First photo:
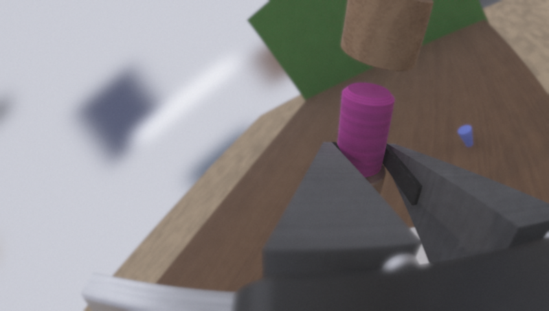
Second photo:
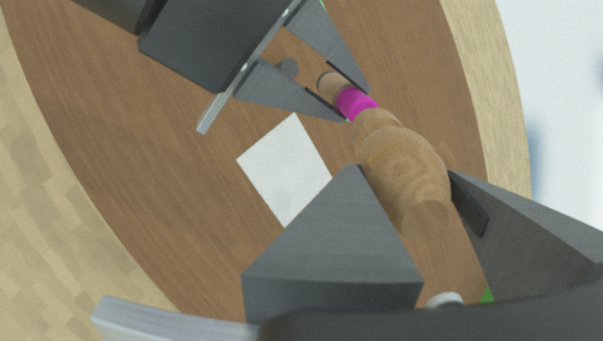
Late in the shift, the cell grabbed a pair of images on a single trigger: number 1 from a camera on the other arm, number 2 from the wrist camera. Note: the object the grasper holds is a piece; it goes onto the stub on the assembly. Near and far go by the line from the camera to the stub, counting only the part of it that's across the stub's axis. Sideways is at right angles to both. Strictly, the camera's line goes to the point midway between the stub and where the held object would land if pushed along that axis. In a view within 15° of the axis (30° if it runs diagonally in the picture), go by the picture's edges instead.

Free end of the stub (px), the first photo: (369,89)
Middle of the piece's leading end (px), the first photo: (378,53)
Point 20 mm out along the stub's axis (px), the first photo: (374,32)
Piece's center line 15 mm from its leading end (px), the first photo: (387,12)
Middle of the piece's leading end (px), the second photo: (374,131)
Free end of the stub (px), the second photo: (365,114)
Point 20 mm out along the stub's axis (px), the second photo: (378,125)
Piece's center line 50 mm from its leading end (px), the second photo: (396,168)
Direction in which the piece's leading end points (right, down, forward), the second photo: [0.05, -0.40, 0.91]
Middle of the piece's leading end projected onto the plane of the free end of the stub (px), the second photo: (367,124)
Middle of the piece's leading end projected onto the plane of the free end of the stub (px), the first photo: (375,85)
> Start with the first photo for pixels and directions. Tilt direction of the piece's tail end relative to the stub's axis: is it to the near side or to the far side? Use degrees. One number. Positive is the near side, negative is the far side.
+9
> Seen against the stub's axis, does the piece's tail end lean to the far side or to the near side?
Near side
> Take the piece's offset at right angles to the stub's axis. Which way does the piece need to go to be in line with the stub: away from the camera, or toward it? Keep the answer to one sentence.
It needs to go toward the camera.
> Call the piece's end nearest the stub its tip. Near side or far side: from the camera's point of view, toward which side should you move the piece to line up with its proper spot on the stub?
Near side
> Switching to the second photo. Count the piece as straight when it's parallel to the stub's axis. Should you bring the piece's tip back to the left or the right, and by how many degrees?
The left, 11°
